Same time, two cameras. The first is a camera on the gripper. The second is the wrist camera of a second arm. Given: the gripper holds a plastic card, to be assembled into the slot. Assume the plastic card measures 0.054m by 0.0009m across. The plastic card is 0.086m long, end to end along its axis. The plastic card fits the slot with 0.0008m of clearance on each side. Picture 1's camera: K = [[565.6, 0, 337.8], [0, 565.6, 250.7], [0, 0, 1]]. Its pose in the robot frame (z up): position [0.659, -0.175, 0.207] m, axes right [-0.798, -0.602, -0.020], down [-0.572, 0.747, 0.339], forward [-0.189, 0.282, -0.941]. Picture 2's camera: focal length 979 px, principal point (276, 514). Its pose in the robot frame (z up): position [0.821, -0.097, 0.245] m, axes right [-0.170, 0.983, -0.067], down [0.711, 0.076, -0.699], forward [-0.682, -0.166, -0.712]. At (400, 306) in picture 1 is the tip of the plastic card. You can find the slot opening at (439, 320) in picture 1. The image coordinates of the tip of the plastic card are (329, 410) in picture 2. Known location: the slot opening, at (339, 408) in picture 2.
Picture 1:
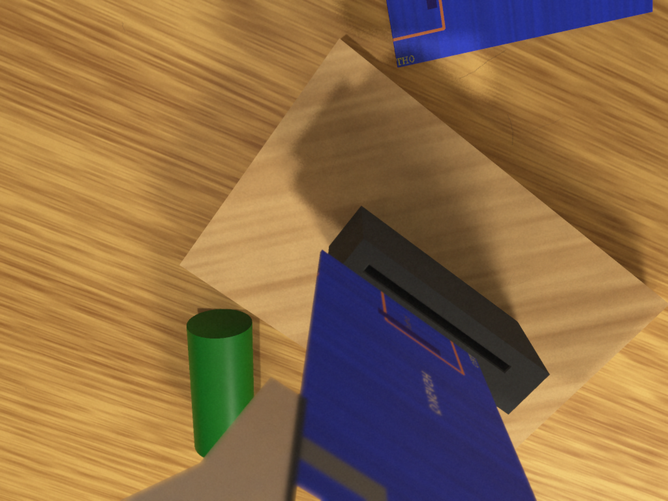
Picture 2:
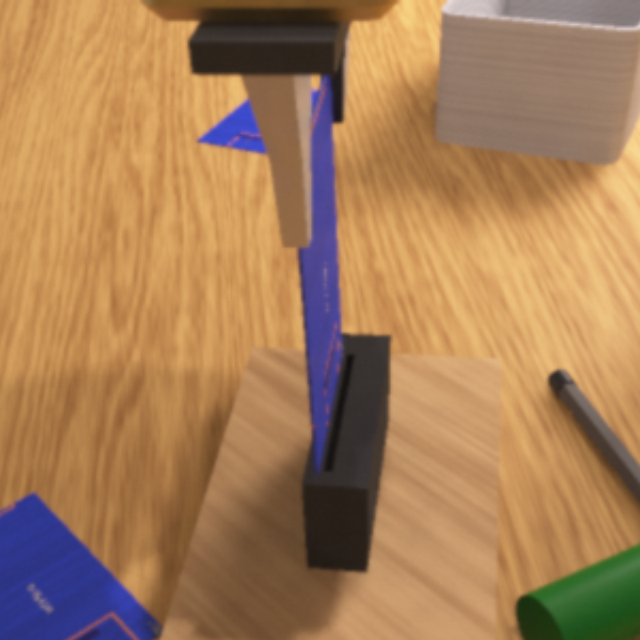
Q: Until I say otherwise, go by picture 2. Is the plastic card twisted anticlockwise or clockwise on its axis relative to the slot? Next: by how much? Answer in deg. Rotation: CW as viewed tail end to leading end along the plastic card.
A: 0°

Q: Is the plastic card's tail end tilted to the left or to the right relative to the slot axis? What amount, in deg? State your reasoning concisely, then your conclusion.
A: Leading end at (329, 410)
50 mm back along its center line: (320, 255)
If it were straight, that would be at (323, 255)
The difference has a component of 3.4 px to the left
At about 4.03 px/mm, that's 3.4 / 4.03 = 0.8 mm
Its tail end leans asin(0.8 / 50) = 1° that way, so its leading end points to the right
Answer: left, 1°

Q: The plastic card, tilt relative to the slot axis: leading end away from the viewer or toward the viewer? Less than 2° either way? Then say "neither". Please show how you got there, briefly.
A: Leading end at (329, 410)
50 mm back along its center line: (320, 255)
If it were straight, that would be at (323, 255)
The difference has a component of 0.4 px toward the viewer
At about 2.13 px/mm, that's 0.4 / 2.13 = 0.2 mm
Its tail end leans asin(0.2 / 50) = 0° that way
Answer: neither

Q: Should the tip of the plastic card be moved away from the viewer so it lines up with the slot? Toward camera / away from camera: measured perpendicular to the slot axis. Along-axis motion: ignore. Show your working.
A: Picture 2: leading end at (329, 410), slot at (339, 408)
Picture 1: leading end at (400, 306), slot at (439, 320)
Let g be the gap along the axis, d the offset away from picture 2's camera, and s the offset to the right in picture 2
s ≈ -3.0 mm
In picture 2 it looks -0.4 mm out along the axis: 0.77 g + 0.64 d = -0.4
In picture 1 it looks -8.9 mm across the axis (right is positive): 0.67 d - 0.74 s = -8.9
Solving: g = 13.3 mm, d = -16.6 mm
Answer: yes
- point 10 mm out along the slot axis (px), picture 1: (444, 336)
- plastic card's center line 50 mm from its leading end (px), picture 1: (423, 416)
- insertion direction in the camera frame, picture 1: [0.02, -0.34, 0.94]
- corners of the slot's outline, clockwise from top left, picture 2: (346, 354), (354, 354), (331, 470), (323, 470)
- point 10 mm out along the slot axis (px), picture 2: (338, 382)
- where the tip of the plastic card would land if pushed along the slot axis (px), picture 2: (330, 445)
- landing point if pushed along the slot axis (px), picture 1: (396, 287)

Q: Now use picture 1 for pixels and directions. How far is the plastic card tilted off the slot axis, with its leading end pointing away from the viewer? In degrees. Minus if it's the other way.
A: 1

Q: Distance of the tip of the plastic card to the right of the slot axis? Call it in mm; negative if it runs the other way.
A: -9.7

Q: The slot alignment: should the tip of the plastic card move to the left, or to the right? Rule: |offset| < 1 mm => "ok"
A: right
